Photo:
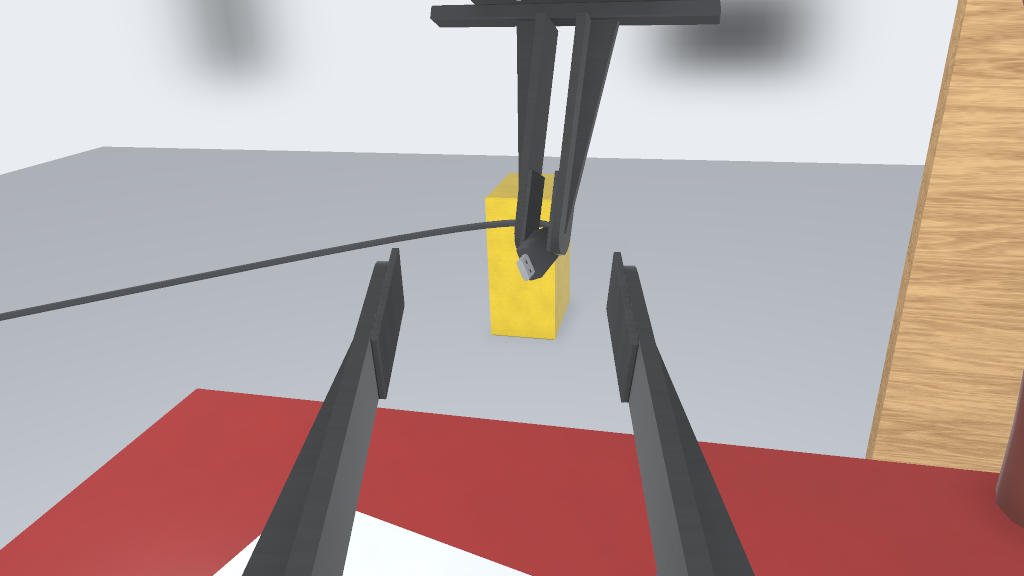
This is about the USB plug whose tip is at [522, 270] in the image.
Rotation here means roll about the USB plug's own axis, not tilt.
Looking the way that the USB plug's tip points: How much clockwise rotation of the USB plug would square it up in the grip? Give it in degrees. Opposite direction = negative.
-23
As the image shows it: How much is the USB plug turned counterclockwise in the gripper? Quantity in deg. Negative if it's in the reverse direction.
23
